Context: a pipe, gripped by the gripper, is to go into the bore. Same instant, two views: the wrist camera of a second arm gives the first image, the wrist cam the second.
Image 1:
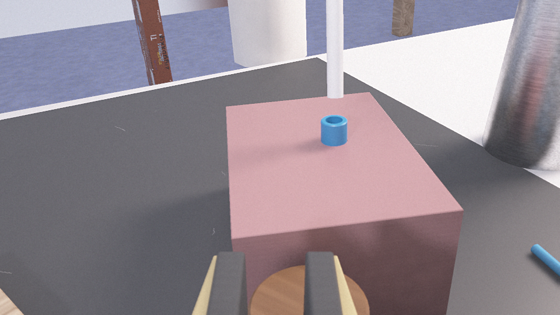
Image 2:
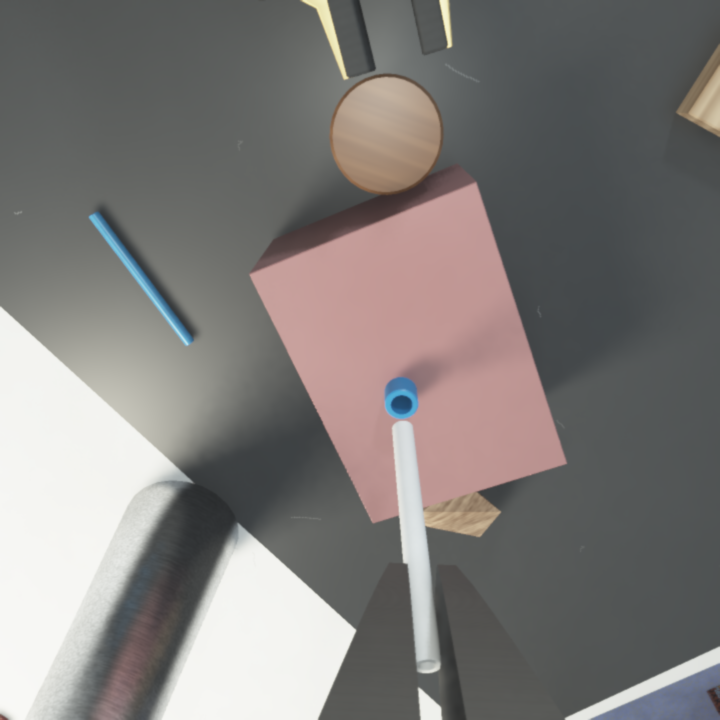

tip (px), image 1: (335, 97)
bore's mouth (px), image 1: (334, 119)
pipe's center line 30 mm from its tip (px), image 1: (334, 21)
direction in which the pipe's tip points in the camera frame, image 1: [0.04, 0.96, 0.27]
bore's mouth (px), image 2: (401, 404)
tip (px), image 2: (402, 428)
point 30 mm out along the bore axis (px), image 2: (405, 455)
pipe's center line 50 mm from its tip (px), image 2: (416, 566)
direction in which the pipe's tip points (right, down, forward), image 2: [-0.02, -0.61, 0.79]
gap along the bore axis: 9 mm
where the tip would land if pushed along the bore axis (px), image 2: (401, 415)
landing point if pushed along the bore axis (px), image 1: (335, 116)
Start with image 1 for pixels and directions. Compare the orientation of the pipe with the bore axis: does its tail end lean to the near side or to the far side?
far side
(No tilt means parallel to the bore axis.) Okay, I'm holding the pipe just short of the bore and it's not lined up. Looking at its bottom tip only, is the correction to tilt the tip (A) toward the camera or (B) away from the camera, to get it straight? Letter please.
B
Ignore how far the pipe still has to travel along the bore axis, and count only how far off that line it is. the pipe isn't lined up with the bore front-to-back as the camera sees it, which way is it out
back, away from the camera
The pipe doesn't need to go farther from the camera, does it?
No, it doesn't.
